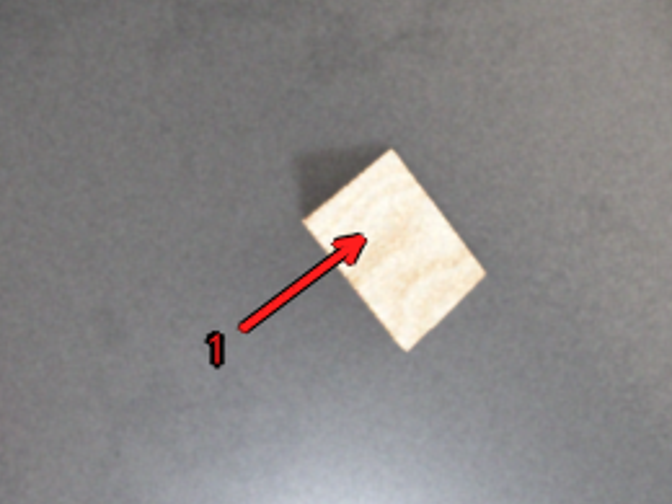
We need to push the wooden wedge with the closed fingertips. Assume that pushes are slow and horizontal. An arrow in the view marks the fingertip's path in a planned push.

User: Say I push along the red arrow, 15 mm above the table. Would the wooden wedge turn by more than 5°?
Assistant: Yes.
